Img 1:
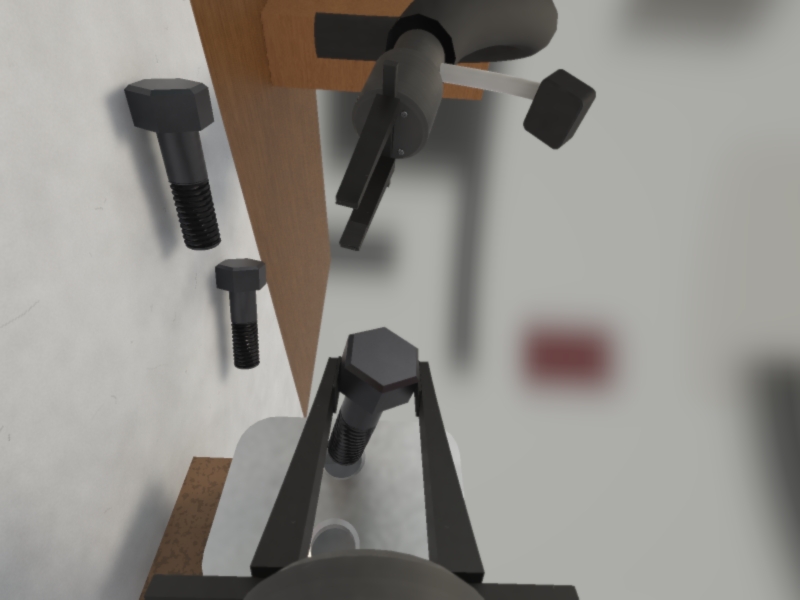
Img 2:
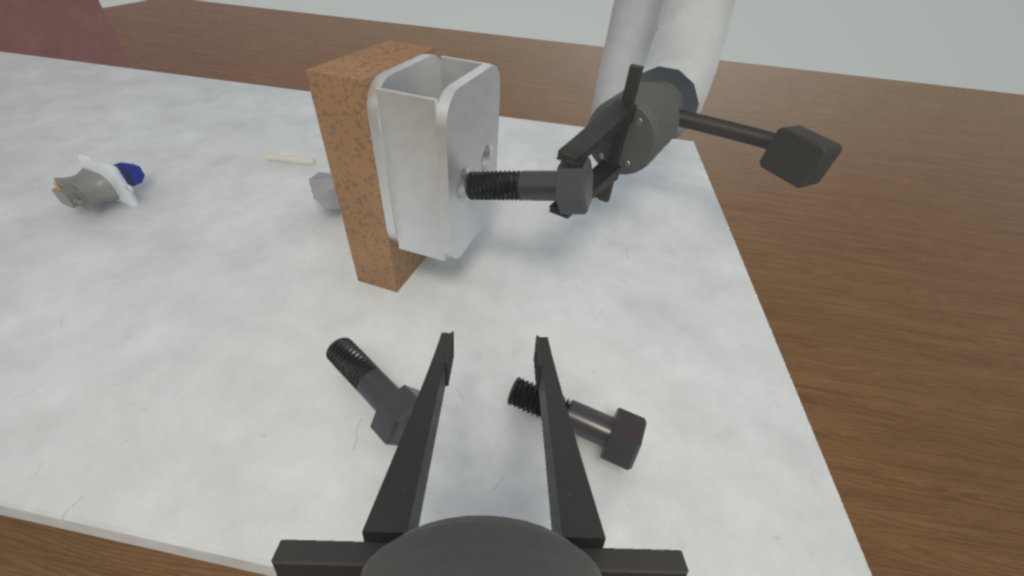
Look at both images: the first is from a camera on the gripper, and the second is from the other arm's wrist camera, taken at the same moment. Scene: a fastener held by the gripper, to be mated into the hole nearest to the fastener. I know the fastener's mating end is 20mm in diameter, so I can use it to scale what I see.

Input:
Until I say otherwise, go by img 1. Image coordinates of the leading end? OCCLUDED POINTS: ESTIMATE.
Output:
[344, 449]
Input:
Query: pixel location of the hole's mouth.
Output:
[342, 457]
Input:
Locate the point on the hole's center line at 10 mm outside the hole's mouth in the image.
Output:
[341, 448]
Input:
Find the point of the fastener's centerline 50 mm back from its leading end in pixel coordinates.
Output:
[366, 398]
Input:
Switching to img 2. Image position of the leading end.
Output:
[470, 185]
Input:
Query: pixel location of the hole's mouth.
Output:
[464, 184]
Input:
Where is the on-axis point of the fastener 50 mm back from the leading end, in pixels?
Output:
[539, 185]
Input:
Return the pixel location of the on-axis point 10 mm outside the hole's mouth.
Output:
[477, 187]
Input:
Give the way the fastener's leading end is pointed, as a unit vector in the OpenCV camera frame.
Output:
[-0.94, -0.08, 0.33]
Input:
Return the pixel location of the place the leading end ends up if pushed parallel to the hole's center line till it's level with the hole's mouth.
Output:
[462, 183]
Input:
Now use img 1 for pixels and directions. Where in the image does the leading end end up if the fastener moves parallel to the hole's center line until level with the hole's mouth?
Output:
[345, 454]
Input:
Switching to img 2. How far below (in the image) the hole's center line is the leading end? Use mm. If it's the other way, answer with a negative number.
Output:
-0.1
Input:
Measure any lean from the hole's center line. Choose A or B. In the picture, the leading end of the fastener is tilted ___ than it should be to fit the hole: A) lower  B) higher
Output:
A
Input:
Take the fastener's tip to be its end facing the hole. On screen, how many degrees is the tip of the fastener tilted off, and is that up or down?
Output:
12°, down
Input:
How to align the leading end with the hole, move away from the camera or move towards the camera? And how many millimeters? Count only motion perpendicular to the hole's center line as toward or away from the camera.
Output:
Away, 2.3 mm
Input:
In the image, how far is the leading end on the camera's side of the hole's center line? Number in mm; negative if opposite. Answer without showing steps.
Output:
+2.3
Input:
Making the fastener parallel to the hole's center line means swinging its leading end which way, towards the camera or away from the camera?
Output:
Towards
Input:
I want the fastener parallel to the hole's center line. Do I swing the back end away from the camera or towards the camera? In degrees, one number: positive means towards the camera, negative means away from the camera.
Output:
-6
